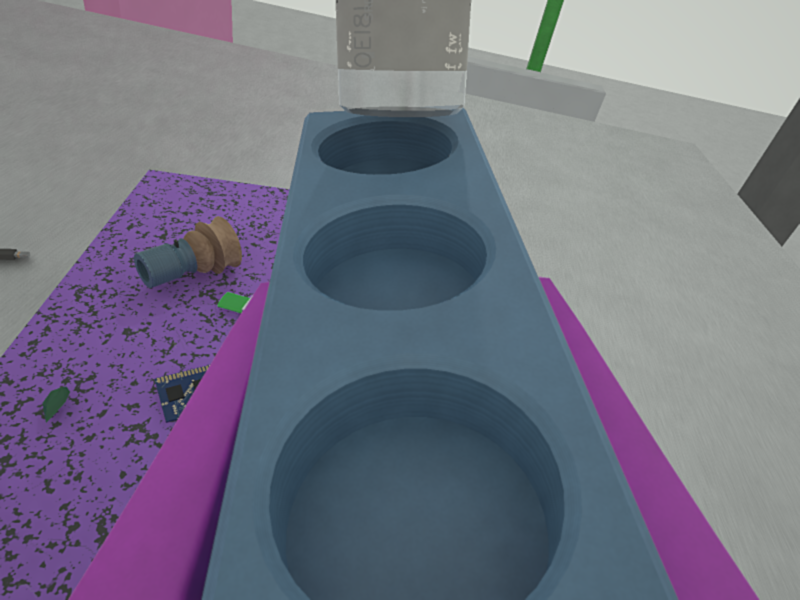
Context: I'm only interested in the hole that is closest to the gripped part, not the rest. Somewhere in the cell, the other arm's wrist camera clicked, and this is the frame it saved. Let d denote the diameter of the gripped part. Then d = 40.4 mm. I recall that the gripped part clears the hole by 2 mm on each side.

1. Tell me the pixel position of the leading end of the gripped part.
(401, 111)

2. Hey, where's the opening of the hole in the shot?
(384, 140)

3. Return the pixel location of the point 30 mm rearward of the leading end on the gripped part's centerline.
(403, 5)

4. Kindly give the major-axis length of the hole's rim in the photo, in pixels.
135 px

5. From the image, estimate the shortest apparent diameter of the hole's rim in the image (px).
55 px

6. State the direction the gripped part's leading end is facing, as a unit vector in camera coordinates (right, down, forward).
[-0.01, 0.91, 0.42]

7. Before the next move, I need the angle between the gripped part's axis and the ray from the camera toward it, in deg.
85°

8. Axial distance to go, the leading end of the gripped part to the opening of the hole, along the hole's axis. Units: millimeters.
8 mm

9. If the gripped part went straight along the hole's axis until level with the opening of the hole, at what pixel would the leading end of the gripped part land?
(402, 135)

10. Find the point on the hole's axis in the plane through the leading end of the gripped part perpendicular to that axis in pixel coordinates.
(383, 116)

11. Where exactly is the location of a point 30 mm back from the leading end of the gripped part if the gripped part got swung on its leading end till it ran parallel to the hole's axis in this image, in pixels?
(399, 7)

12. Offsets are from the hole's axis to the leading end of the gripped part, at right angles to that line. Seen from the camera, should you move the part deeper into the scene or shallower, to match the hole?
Shallower

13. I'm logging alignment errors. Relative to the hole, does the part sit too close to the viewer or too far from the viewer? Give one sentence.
It sits too far from the viewer.

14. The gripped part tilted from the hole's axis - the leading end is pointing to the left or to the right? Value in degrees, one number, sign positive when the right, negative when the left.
-3

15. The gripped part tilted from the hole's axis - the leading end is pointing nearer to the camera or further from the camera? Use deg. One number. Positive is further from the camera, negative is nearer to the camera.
-15

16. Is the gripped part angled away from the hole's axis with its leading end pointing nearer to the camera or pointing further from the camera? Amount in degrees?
Nearer, 15°
